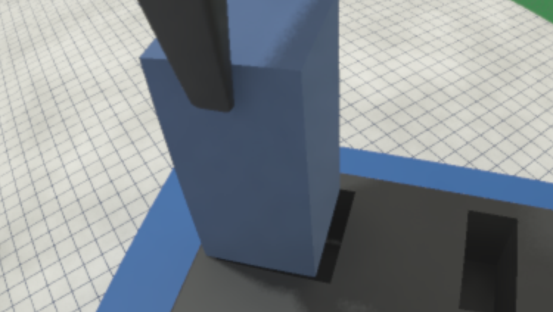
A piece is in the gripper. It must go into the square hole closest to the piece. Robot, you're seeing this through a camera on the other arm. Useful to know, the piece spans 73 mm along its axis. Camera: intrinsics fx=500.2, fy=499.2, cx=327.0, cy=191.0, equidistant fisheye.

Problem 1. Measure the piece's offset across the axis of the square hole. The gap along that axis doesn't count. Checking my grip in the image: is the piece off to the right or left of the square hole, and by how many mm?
Left, 4.1 mm
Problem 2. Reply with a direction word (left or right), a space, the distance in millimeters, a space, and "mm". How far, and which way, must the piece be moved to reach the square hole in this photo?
right 4.1 mm
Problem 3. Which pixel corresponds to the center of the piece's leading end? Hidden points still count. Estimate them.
(274, 221)
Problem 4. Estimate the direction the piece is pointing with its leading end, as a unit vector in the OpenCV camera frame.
[0.02, 0.65, 0.76]
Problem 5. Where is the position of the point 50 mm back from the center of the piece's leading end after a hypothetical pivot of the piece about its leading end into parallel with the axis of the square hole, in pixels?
(255, 99)
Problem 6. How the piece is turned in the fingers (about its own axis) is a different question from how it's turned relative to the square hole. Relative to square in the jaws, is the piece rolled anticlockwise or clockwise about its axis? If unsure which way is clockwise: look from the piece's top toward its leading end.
Anticlockwise
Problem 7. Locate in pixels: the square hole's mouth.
(288, 224)
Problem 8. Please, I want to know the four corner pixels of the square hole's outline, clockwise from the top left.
(253, 174), (355, 191), (330, 283), (216, 259)
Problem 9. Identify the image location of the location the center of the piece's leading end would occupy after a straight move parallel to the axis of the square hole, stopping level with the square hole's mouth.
(275, 221)
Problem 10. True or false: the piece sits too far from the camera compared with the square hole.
True
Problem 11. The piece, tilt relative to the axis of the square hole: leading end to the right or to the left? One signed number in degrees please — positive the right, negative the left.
0
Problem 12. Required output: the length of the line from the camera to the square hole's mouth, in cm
16.0 cm
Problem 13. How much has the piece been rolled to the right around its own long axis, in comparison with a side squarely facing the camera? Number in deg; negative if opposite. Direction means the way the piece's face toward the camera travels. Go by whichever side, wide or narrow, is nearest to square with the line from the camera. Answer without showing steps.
-24
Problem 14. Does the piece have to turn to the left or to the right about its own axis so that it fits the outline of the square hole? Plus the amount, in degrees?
Left, 1°
